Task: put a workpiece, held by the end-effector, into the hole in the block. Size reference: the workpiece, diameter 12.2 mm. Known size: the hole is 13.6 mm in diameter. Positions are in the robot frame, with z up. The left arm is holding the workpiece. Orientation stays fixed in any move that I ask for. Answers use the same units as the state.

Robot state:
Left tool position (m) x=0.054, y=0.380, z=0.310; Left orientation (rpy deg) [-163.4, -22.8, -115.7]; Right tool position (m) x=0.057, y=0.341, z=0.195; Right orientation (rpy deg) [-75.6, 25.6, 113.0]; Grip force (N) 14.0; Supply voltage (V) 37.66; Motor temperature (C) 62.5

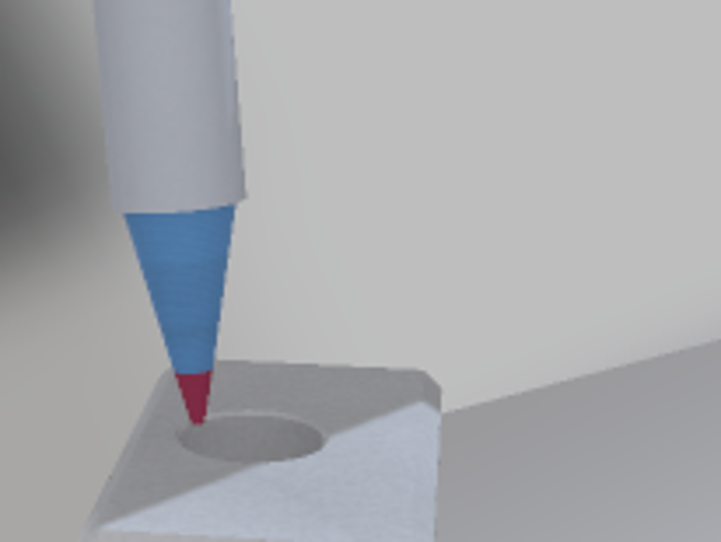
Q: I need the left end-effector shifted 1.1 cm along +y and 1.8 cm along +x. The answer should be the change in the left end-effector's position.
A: x=0.018, y=0.011, z=0.000
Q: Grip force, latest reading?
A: 14.0 N
